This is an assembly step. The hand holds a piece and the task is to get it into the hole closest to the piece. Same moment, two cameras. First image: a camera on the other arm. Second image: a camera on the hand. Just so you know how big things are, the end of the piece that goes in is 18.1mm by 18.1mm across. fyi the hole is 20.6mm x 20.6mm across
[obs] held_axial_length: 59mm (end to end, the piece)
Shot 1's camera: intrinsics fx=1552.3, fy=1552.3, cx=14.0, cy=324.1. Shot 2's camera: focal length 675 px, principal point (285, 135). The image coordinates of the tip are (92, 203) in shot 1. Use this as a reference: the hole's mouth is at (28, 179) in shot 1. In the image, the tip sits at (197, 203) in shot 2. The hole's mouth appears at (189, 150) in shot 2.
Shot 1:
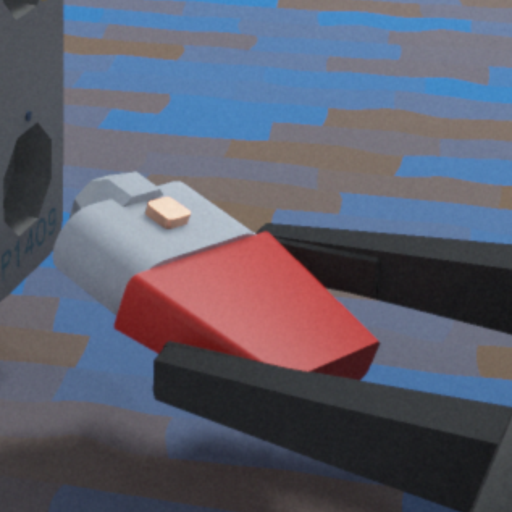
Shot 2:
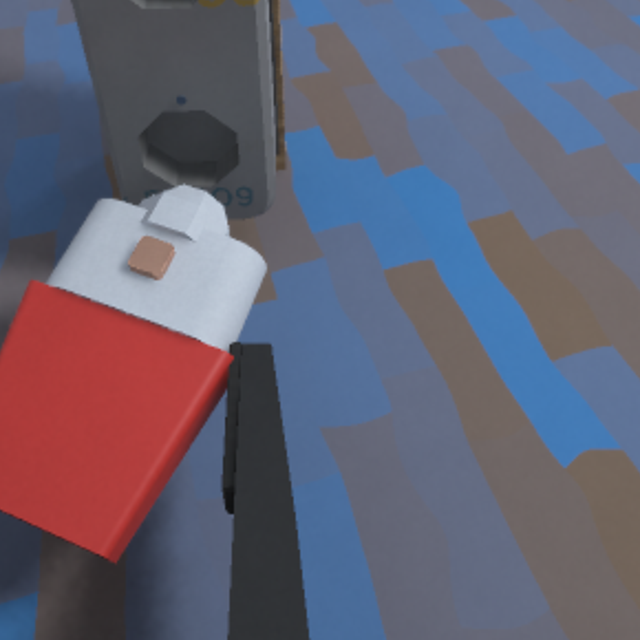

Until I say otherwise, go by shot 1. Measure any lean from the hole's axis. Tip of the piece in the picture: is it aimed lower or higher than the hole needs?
higher
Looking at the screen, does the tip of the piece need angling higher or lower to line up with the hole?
Lower
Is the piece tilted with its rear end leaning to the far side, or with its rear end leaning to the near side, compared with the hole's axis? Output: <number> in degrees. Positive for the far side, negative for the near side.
-14
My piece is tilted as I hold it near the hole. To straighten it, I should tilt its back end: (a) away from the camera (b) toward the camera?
a
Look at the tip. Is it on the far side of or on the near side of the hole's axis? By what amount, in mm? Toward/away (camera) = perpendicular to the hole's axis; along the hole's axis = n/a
far side, 3.7 mm
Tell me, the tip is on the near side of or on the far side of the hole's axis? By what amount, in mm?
far side, 3.7 mm
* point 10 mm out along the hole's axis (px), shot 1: (75, 189)
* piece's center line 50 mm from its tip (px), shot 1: (285, 348)
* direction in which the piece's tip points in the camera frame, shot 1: [-0.65, -0.55, 0.53]
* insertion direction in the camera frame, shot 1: [-0.89, -0.22, 0.39]
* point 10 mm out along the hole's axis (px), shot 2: (184, 182)
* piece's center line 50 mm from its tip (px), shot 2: (63, 458)
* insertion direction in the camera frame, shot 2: [-0.02, -0.62, 0.78]
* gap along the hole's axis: 12.6 mm
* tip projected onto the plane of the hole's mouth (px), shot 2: (202, 162)
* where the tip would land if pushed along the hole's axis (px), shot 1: (33, 190)
